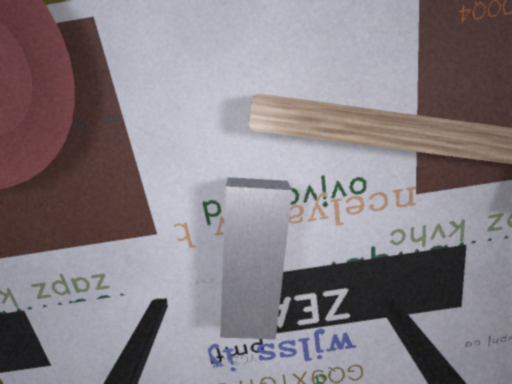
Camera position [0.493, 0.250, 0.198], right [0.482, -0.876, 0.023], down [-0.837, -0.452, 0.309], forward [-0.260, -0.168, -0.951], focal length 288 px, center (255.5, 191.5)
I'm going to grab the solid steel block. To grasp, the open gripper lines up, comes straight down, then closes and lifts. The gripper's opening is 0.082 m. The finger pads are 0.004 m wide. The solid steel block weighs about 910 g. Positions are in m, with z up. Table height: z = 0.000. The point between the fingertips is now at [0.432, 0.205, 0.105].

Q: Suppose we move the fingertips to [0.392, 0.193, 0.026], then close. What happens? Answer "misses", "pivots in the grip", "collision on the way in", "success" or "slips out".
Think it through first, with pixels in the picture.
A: Open fingertips: [191, 274] and [310, 274]
Their height above the table: 0.026 m
Way in: clear.
Between the pads: nothing. They close 0.003 m short of it.
Answer: misses
